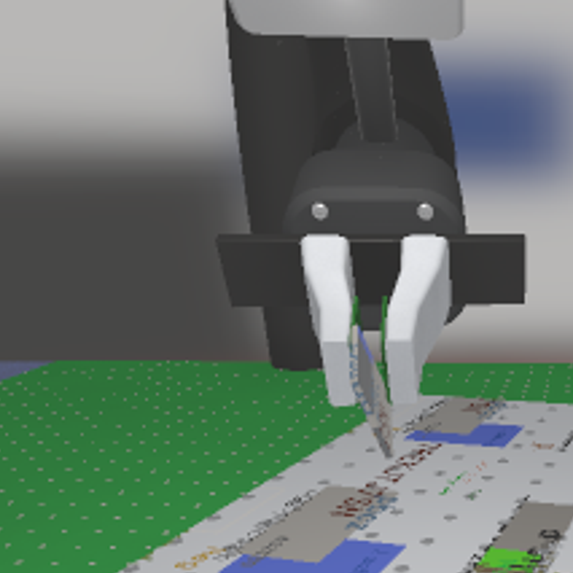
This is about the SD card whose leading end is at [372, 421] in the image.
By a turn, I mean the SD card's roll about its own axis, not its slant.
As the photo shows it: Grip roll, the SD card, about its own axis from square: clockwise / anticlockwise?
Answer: Anticlockwise
